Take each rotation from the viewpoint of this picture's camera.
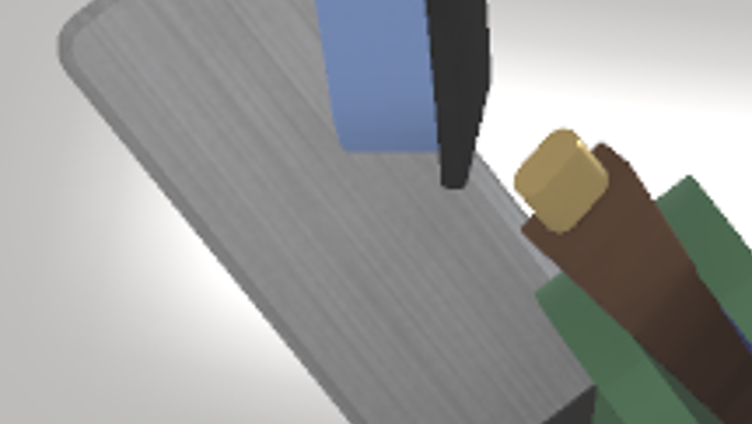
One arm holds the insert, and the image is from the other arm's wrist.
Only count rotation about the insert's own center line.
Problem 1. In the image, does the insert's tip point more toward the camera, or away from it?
toward

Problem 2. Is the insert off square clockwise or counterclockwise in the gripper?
counterclockwise
